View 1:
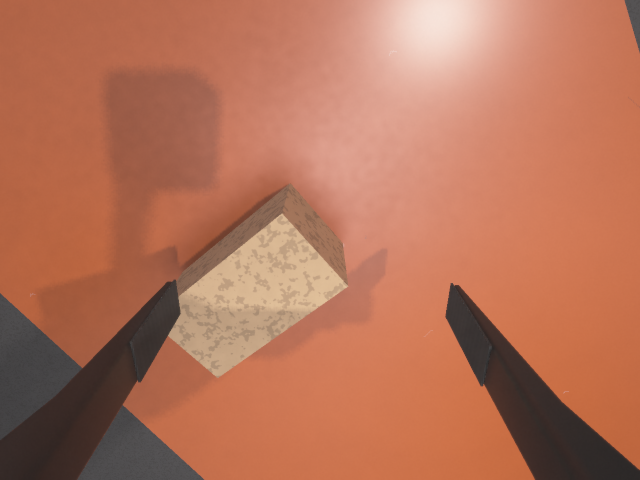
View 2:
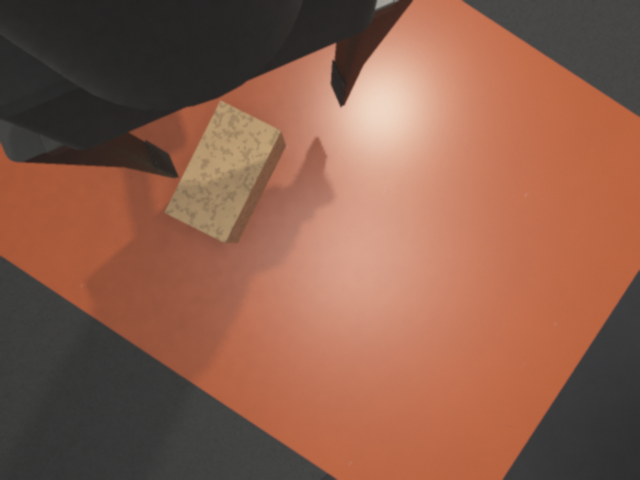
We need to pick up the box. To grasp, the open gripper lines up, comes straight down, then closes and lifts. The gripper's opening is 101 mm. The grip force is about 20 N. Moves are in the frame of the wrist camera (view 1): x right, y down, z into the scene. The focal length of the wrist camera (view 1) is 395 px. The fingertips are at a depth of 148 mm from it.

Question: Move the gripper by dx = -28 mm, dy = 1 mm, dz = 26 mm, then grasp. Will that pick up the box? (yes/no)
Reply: yes

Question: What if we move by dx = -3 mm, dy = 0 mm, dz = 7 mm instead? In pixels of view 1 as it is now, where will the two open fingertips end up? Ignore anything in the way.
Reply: (175, 294) and (433, 297)

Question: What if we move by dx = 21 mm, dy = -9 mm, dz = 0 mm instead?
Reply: (234, 273) and (503, 277)

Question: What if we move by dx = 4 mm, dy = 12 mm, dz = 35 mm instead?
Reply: (215, 311) and (433, 314)

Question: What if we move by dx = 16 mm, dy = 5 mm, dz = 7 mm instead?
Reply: (224, 306) and (482, 309)
